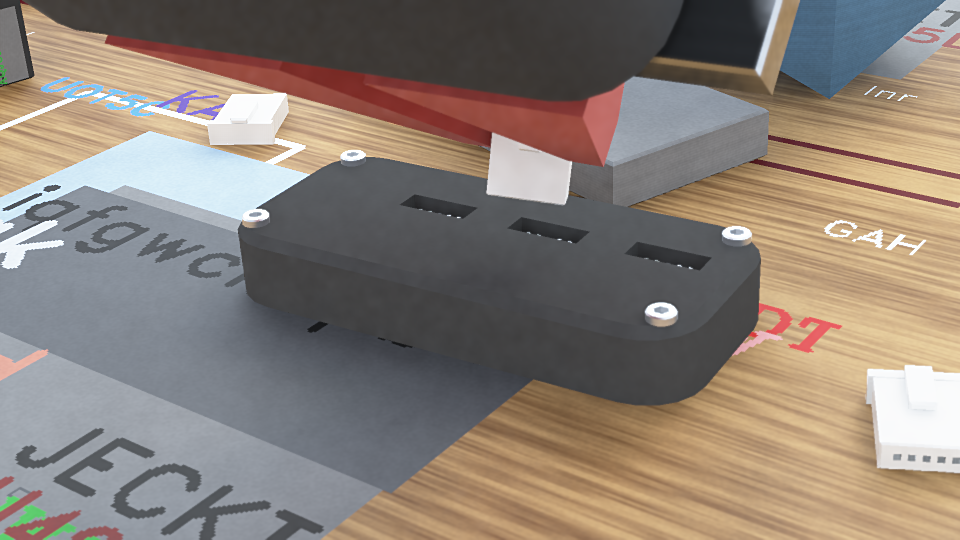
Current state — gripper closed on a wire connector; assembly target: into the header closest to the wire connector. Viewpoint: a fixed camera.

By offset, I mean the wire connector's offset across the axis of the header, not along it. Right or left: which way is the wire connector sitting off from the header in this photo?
left

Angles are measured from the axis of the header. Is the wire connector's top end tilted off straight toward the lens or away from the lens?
Away from the lens, 6 degrees.

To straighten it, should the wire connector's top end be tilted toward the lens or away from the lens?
Toward the lens, 6 degrees.

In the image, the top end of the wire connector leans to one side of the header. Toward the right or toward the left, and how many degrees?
Toward the right, 8°

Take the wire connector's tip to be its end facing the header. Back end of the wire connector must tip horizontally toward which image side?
Left

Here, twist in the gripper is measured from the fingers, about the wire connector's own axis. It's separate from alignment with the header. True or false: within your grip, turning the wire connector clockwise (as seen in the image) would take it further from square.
False

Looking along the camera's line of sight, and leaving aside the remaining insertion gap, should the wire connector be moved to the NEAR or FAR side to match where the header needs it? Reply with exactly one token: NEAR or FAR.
FAR

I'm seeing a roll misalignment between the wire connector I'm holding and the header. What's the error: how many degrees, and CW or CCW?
21° CCW
